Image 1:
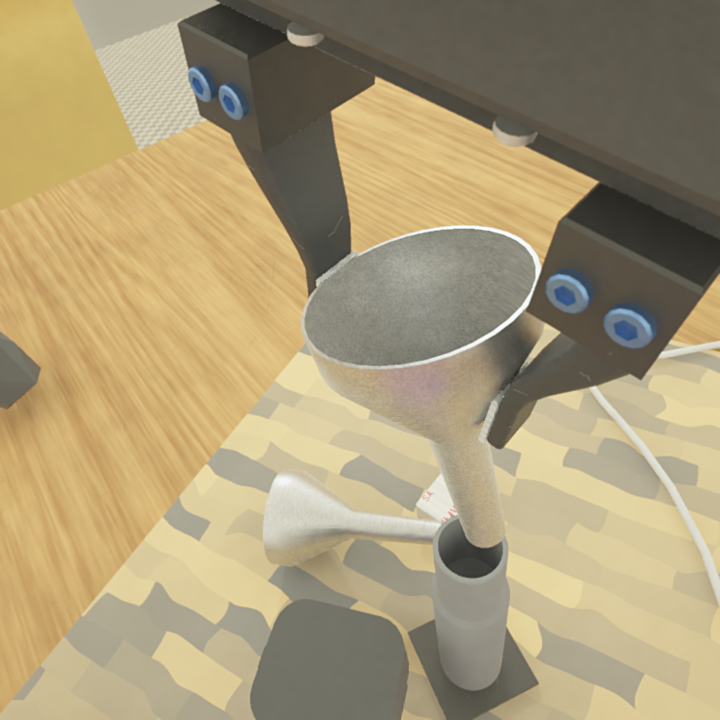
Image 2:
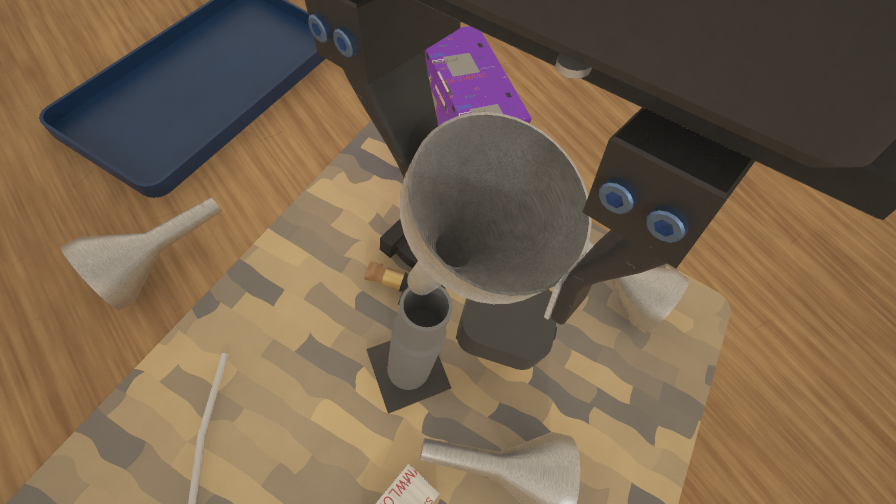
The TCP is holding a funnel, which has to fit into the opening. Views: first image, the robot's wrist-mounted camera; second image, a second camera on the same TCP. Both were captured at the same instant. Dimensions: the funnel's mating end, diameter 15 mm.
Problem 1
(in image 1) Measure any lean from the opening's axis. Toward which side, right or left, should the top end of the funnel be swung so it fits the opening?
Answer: right
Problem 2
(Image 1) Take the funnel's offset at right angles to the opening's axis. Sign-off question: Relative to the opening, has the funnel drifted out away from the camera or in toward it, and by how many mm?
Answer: In toward the camera, 2.8 mm
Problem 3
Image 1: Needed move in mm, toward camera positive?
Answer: -2.8 mm
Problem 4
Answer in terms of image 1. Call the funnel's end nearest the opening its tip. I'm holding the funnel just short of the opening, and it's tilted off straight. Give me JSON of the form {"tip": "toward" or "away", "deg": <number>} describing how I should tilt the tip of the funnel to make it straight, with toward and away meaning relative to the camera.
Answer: {"tip": "away", "deg": 7}
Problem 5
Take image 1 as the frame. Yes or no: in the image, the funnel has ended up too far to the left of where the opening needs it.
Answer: No
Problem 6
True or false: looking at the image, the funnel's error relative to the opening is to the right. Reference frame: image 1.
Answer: True
